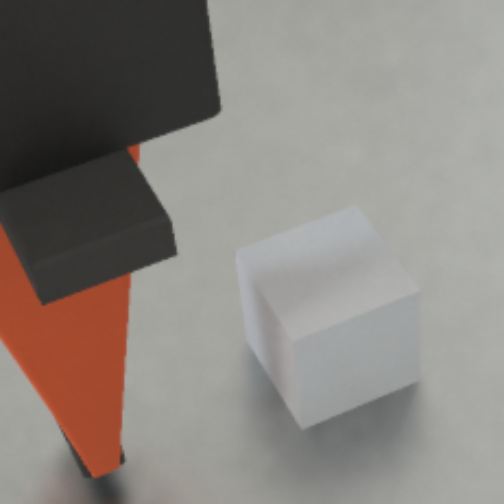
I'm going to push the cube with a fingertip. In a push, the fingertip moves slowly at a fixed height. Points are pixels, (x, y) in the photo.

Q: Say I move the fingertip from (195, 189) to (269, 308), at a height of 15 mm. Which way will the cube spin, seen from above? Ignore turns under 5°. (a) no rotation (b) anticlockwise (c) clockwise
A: b

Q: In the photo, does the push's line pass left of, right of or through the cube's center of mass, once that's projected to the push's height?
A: Left of it

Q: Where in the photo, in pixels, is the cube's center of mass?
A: (329, 316)
